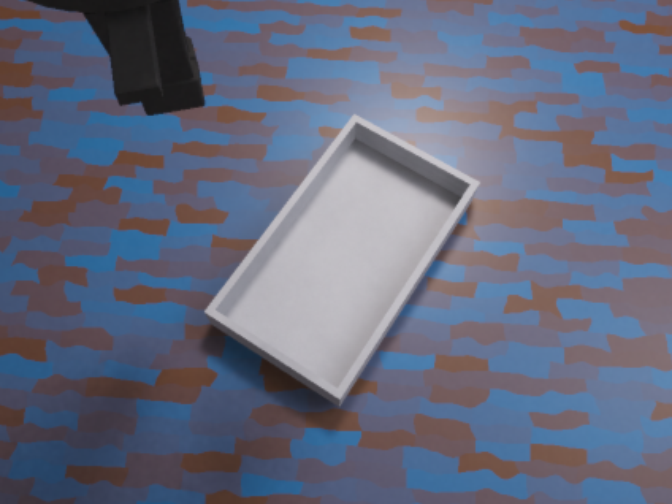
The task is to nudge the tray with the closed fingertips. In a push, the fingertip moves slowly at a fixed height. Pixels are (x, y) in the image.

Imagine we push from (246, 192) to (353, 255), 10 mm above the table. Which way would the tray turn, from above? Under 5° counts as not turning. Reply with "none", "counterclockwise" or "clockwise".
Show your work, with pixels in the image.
In the image, it goes mostly right.
The center of mass is at (347, 255).
The push's line passes through the center of mass.
Pushing right, through the center of mass, slides it with almost no turn.
Answer: none
